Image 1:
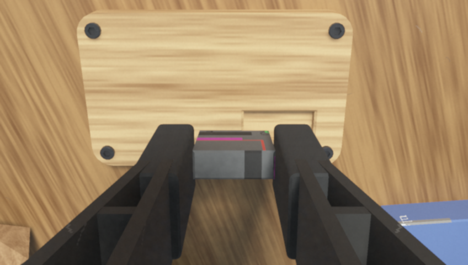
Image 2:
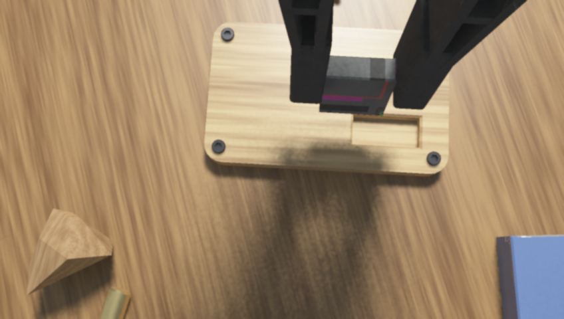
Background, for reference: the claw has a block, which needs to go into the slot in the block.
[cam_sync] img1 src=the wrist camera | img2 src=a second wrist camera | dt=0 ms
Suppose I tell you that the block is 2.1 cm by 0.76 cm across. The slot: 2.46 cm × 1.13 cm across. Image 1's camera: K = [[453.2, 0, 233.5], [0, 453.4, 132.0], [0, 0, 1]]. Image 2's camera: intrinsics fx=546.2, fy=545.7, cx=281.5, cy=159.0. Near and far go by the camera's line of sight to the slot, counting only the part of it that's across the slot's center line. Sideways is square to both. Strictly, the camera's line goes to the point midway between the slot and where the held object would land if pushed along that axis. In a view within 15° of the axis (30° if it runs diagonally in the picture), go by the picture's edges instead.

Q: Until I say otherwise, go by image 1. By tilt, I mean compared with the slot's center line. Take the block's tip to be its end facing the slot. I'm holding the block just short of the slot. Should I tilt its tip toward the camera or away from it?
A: Toward the camera.
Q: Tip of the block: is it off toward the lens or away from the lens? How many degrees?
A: Away from the lens, 10°
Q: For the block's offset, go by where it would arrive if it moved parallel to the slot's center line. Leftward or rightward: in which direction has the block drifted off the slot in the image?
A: Leftward
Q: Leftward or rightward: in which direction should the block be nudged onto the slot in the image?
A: Rightward
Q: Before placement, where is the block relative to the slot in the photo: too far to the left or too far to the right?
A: It's too far to the left.
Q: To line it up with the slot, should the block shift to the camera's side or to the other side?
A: the other side
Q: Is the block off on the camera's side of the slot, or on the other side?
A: the camera's side
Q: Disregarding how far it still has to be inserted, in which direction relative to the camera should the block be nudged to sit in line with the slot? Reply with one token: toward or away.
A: away
